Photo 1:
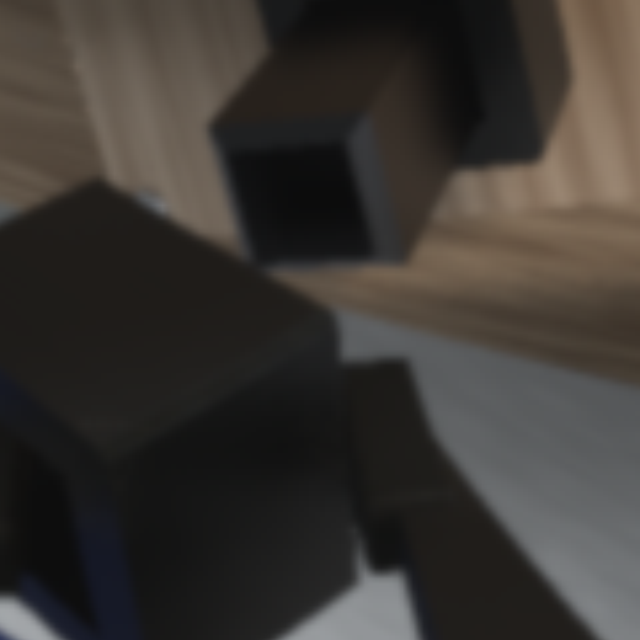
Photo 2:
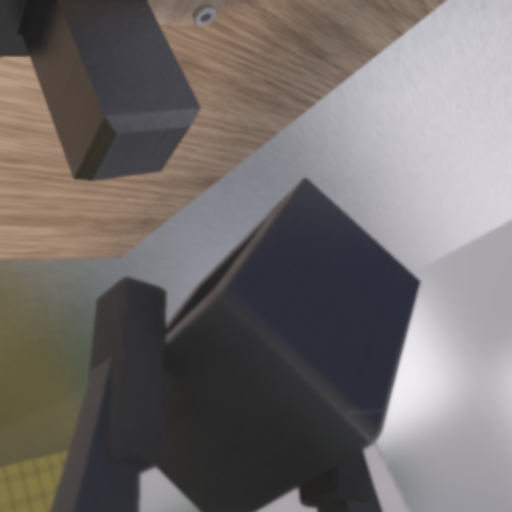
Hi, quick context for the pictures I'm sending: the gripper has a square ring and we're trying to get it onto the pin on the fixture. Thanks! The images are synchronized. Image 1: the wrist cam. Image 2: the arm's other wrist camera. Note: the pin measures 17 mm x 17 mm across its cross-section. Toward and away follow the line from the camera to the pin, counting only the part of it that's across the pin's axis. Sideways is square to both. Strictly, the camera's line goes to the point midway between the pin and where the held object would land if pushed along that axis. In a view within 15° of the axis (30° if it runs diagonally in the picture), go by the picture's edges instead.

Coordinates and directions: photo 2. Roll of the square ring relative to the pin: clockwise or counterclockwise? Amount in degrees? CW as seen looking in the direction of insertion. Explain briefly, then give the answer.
Across its leading end, its midline runs from [153, 339] to [272, 221]
Matched to the pin, that would run from [164, 325] to [261, 235]
So it's rolled about 12° clockwise
Answer: Clockwise, 12°

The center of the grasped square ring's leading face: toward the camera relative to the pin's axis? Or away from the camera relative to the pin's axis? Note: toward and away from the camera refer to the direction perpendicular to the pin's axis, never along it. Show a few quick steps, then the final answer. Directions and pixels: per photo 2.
Photo 2: leading end at [207, 286], pin at [140, 154]
Photo 1: leading end at [225, 381], pin at [299, 206]
Let g be the gap along the axis, d the offset away from photo 2's camera, and s the offset to the right in photo 2
s ≈ 1.3 mm
In photo 2 it looks 20.3 mm out along the axis: 0.89 g + 0.46 d = 20.3
In photo 1 it looks 3.2 mm across the axis (right is positive): -0.97 d - 0.25 s = 3.2
Solving: g = 24.7 mm, d = -3.6 mm
Answer: Toward

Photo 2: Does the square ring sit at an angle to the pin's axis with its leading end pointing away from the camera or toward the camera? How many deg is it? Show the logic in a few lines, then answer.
If it were straight, the square ring would be seen about 76° from end-on
It's seen about 94° from end-on
Its rear end leans 94 - 76 = 18° away from the camera, so its leading end points toward the camera
Answer: Toward, 18°

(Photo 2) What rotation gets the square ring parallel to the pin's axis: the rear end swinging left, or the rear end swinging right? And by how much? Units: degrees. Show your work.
Leading end at [207, 286]
10 mm back along its center line: [261, 338]
If it were straight, that would be at [237, 356]
The difference has a component of 29.9 px right
At about 7.56 px/mm, that's 29.9 / 7.56 = 4.0 mm
Its rear end leans asin(4.0 / 10) = 24° that way, so its leading end points left
Answer: Left, 24°
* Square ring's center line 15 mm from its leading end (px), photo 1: [81, 465]
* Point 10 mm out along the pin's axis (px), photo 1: [264, 258]
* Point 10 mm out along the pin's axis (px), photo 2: [163, 207]
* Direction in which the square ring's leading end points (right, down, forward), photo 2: [-0.73, -0.67, 0.11]
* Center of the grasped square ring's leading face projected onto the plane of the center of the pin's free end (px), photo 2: [144, 141]
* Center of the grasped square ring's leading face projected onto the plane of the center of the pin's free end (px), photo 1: [317, 238]

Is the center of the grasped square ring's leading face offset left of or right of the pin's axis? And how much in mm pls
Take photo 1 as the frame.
Right, 3.2 mm
